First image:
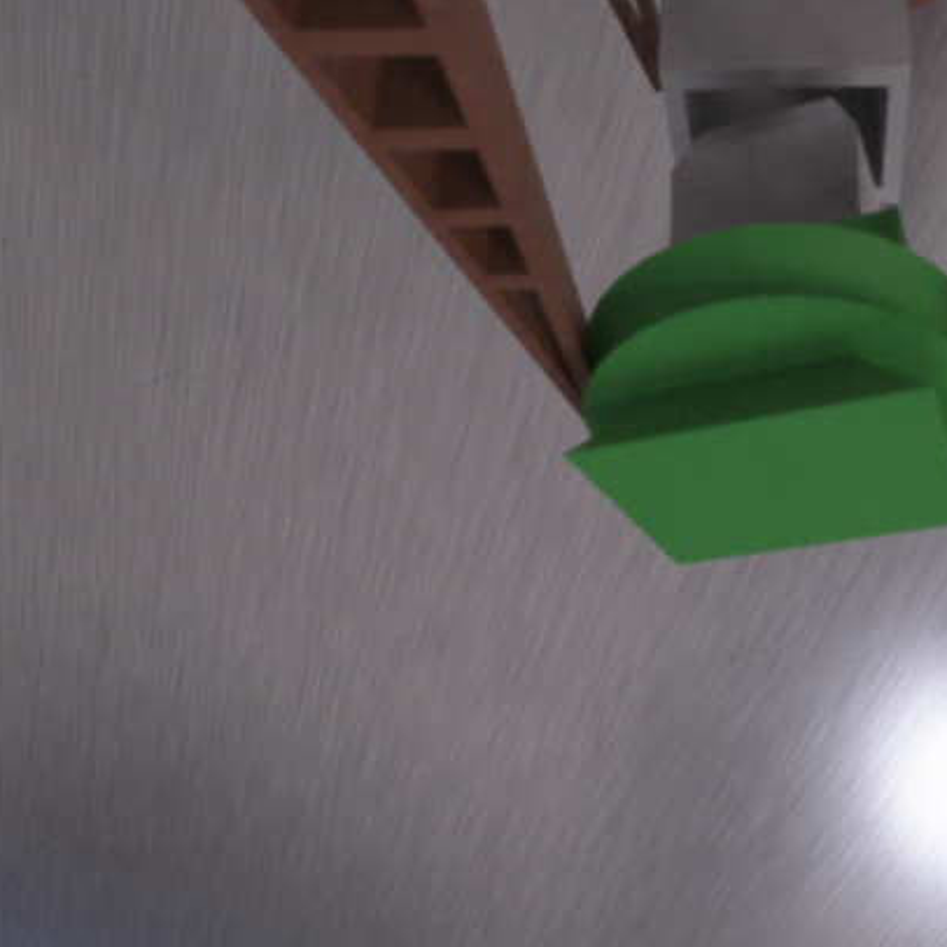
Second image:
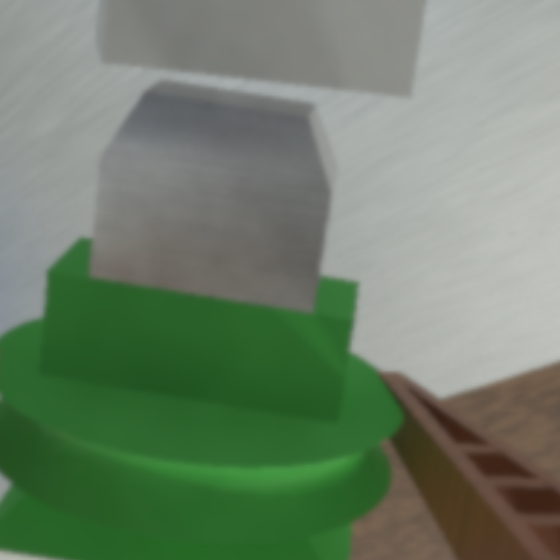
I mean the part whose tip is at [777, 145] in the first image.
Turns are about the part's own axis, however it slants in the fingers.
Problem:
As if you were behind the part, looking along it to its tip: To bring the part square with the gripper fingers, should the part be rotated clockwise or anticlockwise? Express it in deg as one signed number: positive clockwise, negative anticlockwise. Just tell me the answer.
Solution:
16
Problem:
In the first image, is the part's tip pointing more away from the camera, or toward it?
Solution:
Away
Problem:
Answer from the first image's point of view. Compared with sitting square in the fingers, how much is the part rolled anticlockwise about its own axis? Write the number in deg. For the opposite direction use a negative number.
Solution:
16
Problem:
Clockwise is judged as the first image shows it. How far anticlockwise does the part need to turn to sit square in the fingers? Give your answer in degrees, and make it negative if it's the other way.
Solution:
-16
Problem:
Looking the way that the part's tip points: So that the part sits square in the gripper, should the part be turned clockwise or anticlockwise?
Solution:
Clockwise
